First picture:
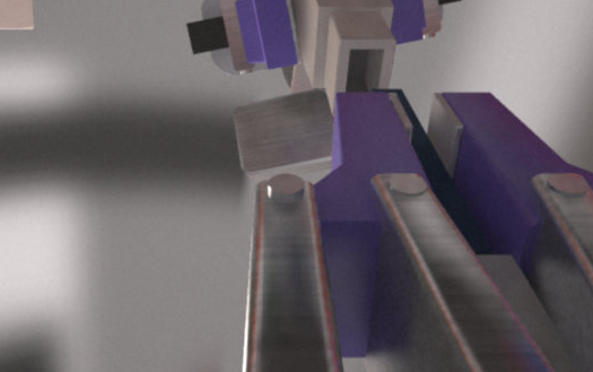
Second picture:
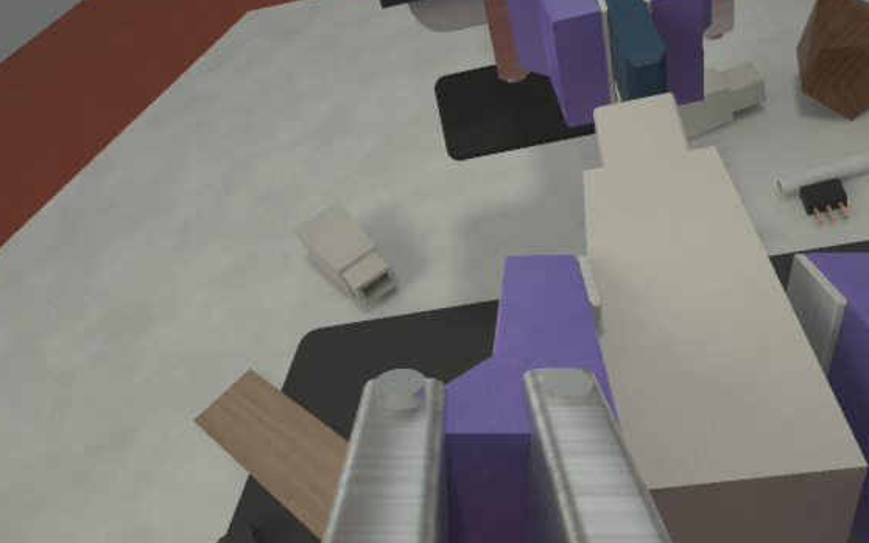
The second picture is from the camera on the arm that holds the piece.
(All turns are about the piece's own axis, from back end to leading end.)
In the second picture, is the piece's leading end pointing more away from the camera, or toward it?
away
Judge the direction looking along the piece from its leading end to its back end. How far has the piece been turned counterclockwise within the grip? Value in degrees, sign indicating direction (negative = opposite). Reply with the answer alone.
-13
